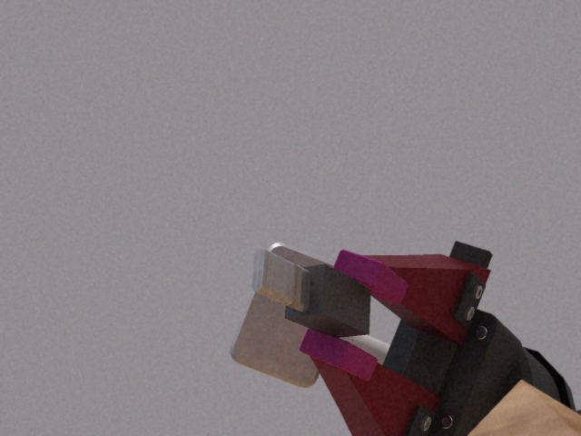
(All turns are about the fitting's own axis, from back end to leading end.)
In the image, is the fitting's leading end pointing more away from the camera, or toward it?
toward
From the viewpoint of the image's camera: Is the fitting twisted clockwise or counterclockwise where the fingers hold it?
counterclockwise
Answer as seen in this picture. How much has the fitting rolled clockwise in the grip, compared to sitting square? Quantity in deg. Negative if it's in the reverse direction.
-22
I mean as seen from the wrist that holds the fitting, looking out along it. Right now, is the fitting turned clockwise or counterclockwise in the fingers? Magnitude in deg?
clockwise, 22°
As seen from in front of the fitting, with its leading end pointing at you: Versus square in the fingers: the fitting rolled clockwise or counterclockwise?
counterclockwise
